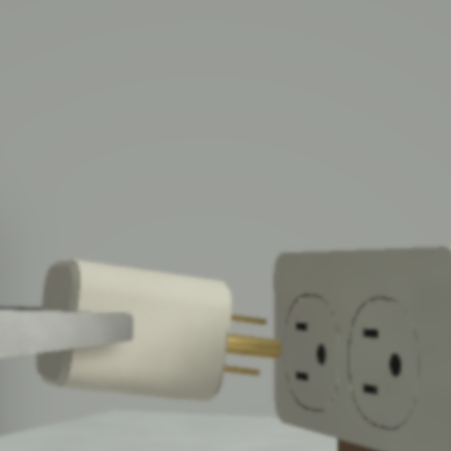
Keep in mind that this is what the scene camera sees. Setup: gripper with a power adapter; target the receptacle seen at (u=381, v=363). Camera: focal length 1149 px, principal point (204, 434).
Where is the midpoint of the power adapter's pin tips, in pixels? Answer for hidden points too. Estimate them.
(267, 348)

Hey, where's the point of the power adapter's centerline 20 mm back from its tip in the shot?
(193, 339)

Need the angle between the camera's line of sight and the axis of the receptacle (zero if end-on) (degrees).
60.3

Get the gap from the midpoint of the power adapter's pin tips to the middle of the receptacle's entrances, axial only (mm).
12.3

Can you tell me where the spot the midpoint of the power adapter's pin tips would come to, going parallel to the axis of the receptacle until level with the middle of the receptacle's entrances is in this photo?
(312, 346)

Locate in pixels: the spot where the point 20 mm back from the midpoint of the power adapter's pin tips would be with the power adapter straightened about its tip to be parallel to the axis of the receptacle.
(191, 351)

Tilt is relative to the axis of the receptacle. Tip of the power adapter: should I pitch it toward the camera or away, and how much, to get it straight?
Toward, 2.7°

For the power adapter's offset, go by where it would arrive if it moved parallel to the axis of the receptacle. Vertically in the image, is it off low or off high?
High

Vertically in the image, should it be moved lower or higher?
Lower

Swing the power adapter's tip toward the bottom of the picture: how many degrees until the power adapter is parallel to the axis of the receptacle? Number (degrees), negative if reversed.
-8.5

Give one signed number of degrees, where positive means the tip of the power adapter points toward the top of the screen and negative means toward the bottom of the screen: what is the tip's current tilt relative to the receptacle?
-8.5

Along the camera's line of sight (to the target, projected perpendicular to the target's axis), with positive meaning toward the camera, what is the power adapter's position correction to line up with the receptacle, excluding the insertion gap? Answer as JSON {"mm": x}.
{"mm": 34.5}

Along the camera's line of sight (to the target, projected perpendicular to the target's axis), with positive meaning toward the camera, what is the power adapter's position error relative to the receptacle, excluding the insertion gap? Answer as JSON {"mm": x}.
{"mm": -34.5}

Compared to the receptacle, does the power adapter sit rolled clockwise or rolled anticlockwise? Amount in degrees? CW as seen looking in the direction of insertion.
0.0°

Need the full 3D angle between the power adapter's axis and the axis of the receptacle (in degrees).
8.9
